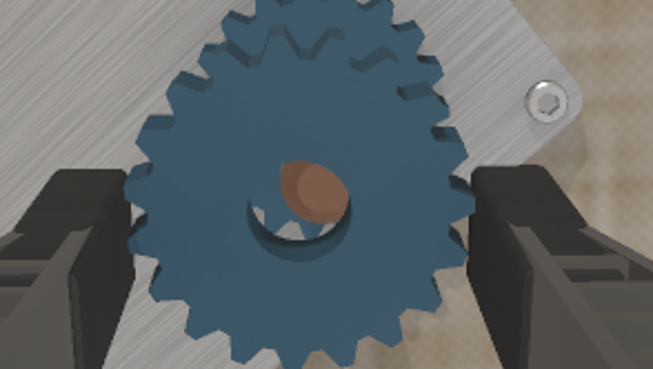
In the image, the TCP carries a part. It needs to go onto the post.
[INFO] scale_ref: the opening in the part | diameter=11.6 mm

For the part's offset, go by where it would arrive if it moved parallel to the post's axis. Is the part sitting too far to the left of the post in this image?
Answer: Yes
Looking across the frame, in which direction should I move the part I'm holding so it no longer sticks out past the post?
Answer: To the right.
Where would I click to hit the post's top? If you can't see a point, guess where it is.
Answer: [323, 187]
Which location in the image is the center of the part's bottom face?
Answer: [299, 192]
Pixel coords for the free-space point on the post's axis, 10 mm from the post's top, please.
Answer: [325, 212]
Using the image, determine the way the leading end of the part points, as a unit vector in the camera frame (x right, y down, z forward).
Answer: [-0.01, -0.34, 0.94]
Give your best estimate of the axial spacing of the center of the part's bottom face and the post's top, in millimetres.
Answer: 2
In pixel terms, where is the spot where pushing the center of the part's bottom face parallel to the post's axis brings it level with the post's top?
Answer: [299, 188]
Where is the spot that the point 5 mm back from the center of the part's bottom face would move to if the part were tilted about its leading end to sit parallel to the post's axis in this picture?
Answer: [299, 205]
